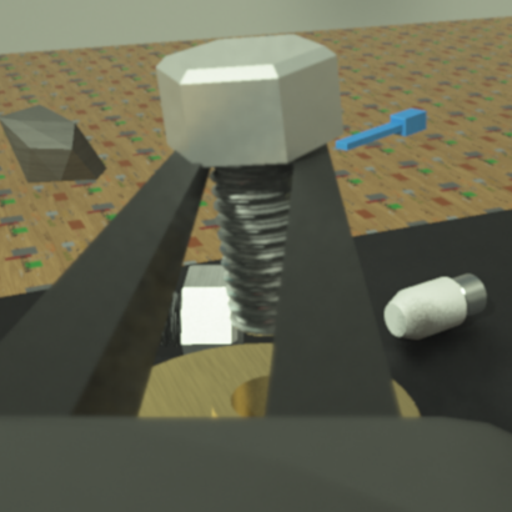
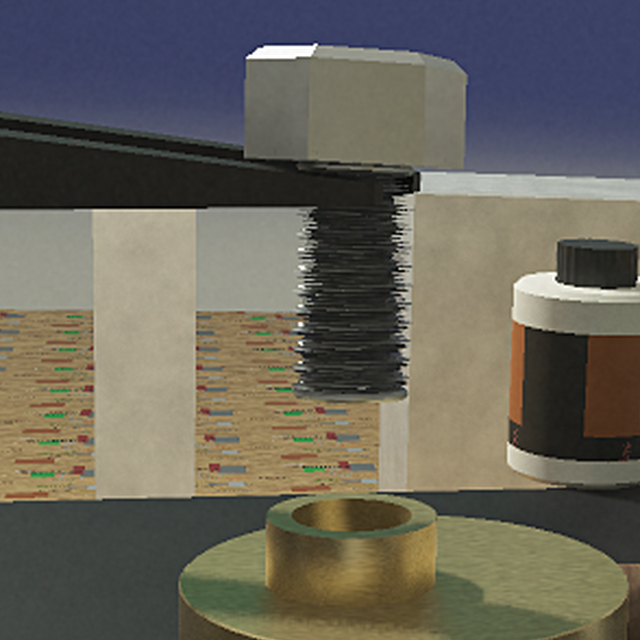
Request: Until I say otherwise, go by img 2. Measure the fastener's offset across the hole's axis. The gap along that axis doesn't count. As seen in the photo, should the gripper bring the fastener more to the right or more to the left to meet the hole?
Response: It should bring it more to the right.
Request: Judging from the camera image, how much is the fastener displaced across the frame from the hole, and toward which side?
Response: 0.7 mm toward the left
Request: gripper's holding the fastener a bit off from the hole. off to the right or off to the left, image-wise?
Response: to the left
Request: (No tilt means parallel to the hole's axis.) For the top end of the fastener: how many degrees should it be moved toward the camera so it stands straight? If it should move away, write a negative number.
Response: +5°
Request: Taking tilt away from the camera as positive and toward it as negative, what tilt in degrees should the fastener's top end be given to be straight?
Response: -5°
